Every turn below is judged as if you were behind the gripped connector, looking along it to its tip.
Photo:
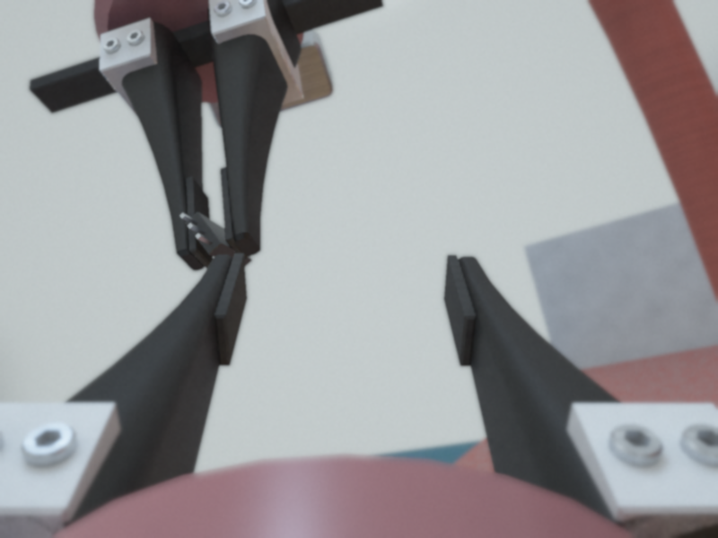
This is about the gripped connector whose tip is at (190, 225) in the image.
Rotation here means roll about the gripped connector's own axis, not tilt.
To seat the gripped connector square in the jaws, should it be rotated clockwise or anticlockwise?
anticlockwise
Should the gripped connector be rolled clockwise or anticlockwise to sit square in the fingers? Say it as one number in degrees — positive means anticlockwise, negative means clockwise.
26
